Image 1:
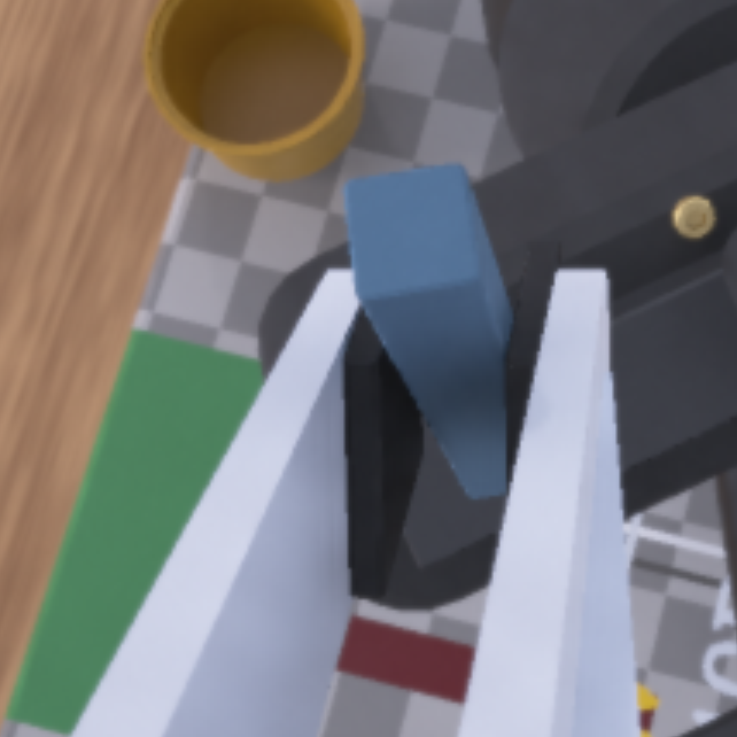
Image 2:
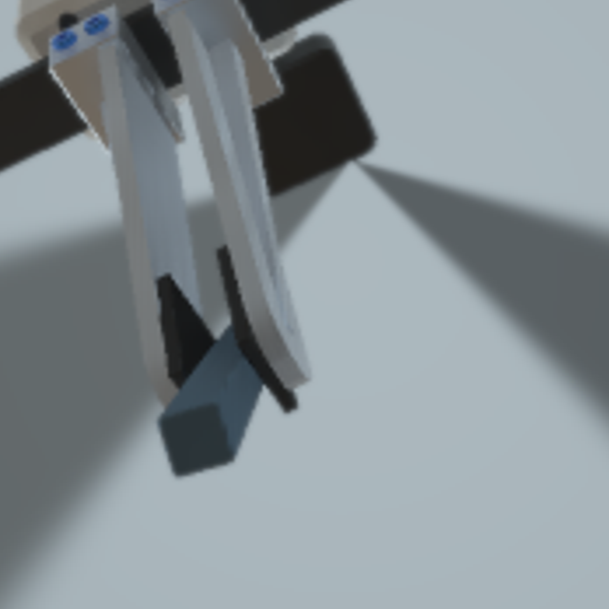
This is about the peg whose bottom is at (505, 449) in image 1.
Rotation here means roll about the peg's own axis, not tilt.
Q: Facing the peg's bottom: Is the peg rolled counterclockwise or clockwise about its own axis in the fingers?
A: Clockwise
